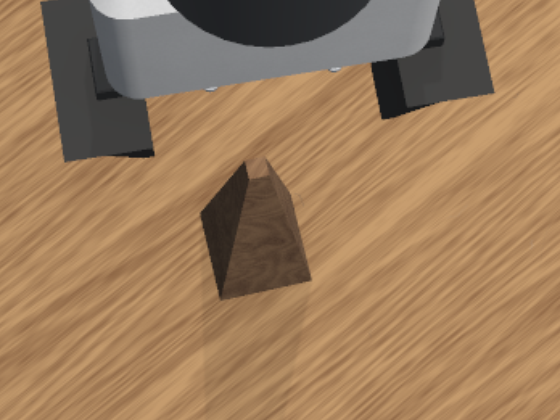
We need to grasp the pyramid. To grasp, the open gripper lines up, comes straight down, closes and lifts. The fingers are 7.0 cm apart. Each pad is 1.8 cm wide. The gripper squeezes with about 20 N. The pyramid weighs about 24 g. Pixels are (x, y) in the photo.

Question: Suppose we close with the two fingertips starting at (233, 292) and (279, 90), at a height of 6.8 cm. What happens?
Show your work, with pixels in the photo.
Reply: Way in: clear.
The fingers overlap it by 1.6 cm from their tips.
Width at the pads: 1.5 cm
Once gripped, the pads press on it about 10° from head-on.
Weight: about 24 g
Center of mass: (255, 225), 0.0 cm horizontally from the middle of where it's gripped
The pads can hold that.
Answer: It's held firmly, and lifts cleanly.
